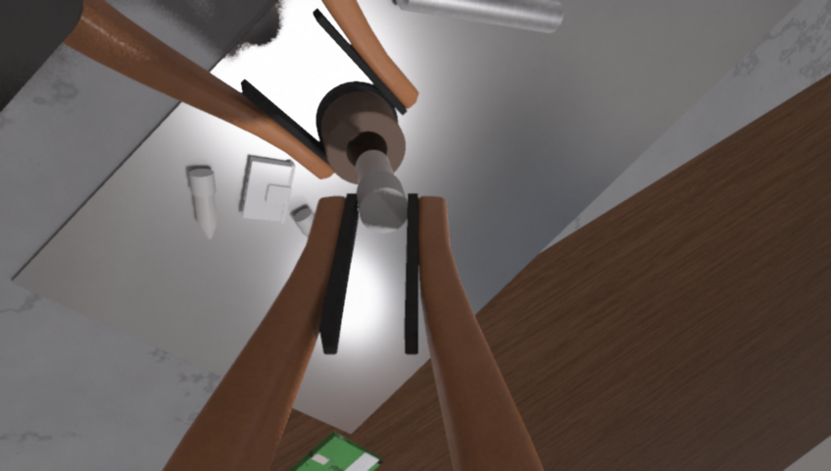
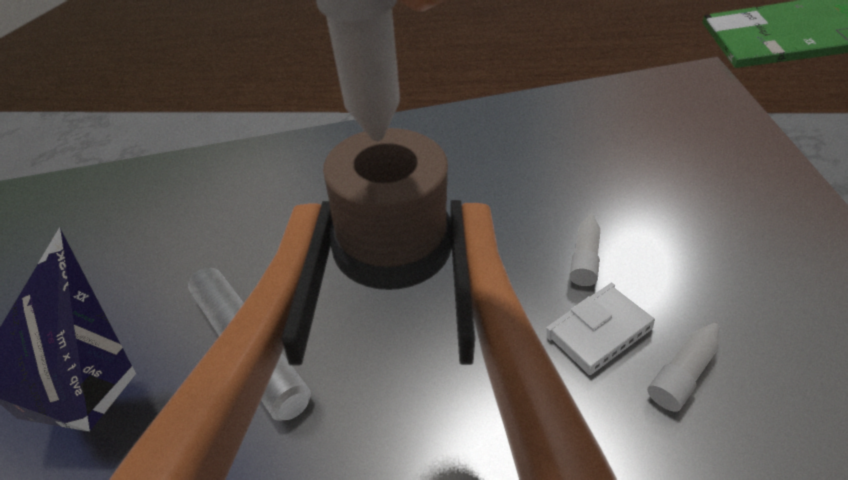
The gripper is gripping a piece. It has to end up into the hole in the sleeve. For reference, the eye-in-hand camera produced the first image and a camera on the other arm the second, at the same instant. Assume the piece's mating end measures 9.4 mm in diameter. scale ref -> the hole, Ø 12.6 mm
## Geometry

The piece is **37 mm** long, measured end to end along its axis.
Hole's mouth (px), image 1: (366, 150)
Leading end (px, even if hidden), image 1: (370, 156)
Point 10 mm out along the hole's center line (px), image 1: (372, 166)
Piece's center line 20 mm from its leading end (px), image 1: (377, 182)
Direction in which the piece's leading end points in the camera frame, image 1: [-0.17, -0.48, 0.86]
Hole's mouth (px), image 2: (385, 162)
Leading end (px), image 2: (377, 136)
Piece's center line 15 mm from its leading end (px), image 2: (367, 66)
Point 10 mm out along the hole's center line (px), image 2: (381, 118)
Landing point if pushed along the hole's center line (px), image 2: (380, 166)
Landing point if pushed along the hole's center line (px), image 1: (366, 145)
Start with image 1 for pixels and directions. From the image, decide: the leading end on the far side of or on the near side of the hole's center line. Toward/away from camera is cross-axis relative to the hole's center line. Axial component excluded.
Near side
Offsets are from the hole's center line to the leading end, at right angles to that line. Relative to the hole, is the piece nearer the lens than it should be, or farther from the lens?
Nearer
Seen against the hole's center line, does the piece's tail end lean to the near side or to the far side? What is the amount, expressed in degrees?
8° to the near side
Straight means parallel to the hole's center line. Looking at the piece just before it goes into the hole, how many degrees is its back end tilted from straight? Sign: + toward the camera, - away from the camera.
+8°
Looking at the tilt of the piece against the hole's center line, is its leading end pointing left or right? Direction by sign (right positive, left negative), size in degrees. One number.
2
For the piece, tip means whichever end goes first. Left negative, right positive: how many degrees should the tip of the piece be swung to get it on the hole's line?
-2°
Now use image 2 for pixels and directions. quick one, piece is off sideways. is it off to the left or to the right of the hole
to the left
